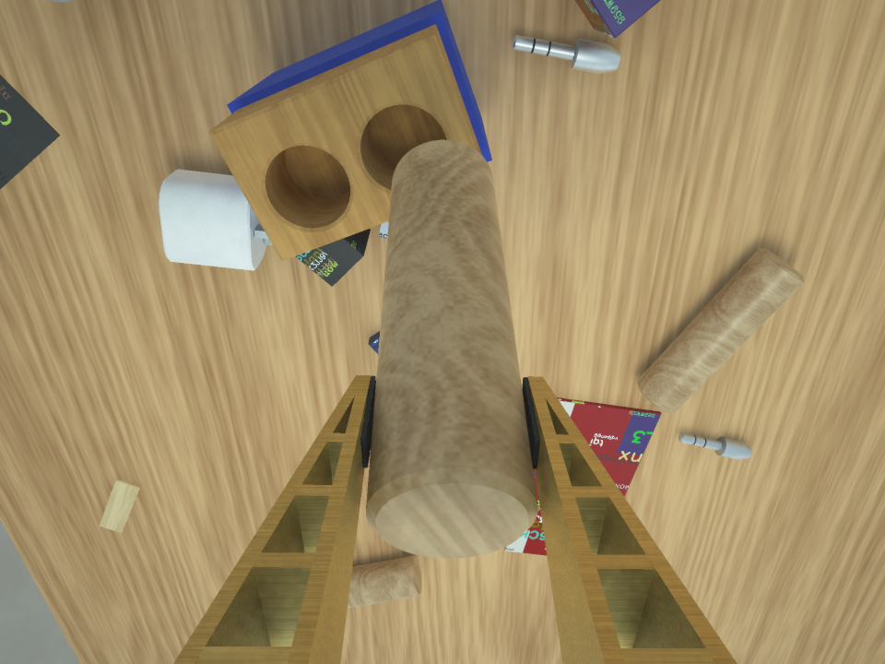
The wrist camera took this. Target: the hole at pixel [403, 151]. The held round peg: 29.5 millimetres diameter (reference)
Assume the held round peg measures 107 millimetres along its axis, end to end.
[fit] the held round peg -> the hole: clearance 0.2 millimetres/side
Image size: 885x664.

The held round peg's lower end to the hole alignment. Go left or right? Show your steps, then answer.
Tip at (442, 183), hole at (403, 151)
Gap along the axis ≈ 35.5 mm
Pushed straight in, it lands at (442, 150)
Its miss has a component of 38.5 px right
Scale that way ≈ 2.94 px/mm
Offset = 38.5 / 2.94 = 13.1 mm
So: Left
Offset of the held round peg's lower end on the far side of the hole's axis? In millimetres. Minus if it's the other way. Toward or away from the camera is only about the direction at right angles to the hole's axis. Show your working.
Tip at (442, 183), hole at (403, 151)
Gap along the axis ≈ 35.5 mm
Pushed straight in, it lands at (442, 150)
Its miss has a component of 4.5 px to the near side
Scale that way ≈ 2.95 px/mm
Offset = 4.5 / 2.95 = 1.5 mm
So: -1.5
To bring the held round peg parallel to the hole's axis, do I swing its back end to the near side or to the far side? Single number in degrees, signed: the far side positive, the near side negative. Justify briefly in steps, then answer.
Tip at (442, 183)
50 mm back along its center line: (445, 298)
If it were straight, that would be at (442, 254)
The difference has a component of 46.6 px to the far side
At about 3.94 px/mm, that's 46.6 / 3.94 = 11.8 mm
Its back end leans asin(11.8 / 50) = 14° that way, so its tip points to the near side
So: -14
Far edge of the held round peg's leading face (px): (437, 220)
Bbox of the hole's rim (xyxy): [360, 105, 447, 193]
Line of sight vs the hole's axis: 15 degrees
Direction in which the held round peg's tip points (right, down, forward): [-0.01, -0.71, 0.71]
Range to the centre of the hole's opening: 22.1 cm
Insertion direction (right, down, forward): [0.00, -0.52, 0.86]
